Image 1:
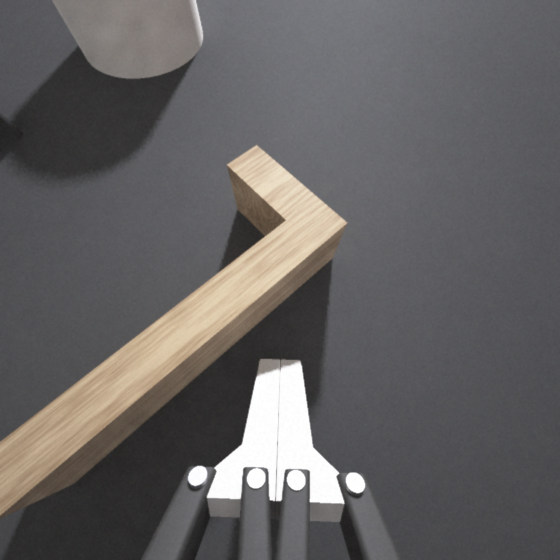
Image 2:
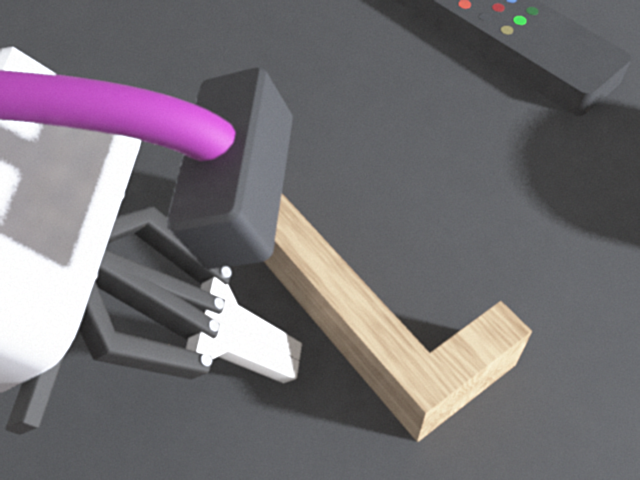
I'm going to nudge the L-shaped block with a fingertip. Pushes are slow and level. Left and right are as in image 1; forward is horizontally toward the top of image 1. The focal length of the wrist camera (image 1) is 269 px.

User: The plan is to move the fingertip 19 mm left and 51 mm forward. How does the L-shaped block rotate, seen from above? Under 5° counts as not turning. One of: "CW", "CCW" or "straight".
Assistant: CCW

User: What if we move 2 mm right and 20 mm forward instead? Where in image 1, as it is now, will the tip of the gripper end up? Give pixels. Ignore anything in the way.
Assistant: [285, 321]
